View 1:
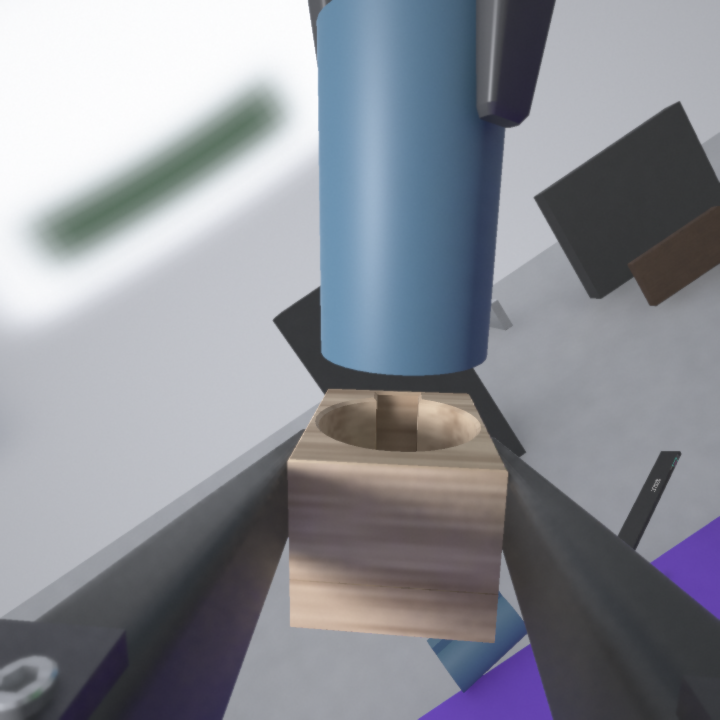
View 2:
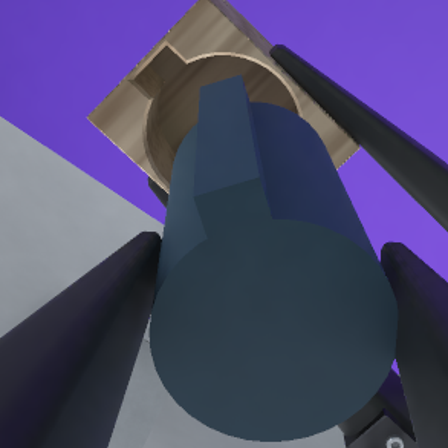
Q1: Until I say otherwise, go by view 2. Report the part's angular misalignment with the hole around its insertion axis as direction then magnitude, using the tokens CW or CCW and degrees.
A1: CW 29
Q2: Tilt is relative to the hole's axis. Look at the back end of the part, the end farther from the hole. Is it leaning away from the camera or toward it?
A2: Away
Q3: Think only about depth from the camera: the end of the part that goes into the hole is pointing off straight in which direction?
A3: Toward the camera
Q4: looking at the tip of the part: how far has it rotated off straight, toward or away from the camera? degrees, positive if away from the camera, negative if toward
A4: -3°
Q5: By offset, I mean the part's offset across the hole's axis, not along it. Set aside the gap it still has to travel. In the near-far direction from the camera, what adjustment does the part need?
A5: Move it nearer the camera.
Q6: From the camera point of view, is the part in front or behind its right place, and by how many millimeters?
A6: Behind, 6.1 mm
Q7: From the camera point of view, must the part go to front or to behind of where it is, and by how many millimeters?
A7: To front, 6.1 mm
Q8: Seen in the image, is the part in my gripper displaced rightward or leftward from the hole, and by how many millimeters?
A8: Rightward, 8.8 mm
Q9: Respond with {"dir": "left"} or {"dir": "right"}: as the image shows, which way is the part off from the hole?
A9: {"dir": "right"}
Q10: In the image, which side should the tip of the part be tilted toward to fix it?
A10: Right
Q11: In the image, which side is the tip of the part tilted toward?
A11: Left
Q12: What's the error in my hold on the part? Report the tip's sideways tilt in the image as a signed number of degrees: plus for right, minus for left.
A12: -3°
